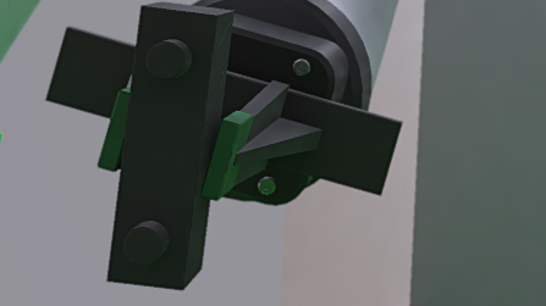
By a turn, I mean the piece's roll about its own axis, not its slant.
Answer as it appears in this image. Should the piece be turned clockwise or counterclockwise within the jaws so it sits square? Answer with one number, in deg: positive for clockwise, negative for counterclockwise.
8.9

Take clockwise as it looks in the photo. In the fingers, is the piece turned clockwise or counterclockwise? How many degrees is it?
8.9° counterclockwise

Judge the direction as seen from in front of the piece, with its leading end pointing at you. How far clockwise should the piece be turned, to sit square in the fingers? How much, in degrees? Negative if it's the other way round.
8.9

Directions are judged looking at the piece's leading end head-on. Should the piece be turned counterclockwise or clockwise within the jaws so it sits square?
Clockwise

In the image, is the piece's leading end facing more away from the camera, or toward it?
Toward
